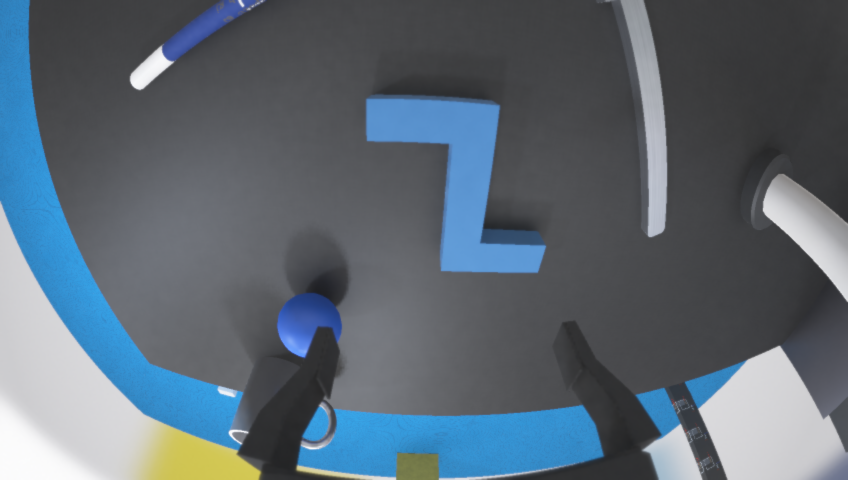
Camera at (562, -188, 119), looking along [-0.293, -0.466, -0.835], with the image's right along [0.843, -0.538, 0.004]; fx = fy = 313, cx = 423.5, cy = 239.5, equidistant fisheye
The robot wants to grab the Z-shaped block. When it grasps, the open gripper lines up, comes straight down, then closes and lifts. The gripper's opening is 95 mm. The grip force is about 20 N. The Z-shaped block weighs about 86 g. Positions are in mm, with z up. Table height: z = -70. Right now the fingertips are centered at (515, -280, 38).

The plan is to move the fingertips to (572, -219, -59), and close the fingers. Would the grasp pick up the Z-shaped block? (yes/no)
no

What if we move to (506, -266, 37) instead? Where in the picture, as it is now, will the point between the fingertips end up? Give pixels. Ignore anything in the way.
(411, 330)

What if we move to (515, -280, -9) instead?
(443, 269)
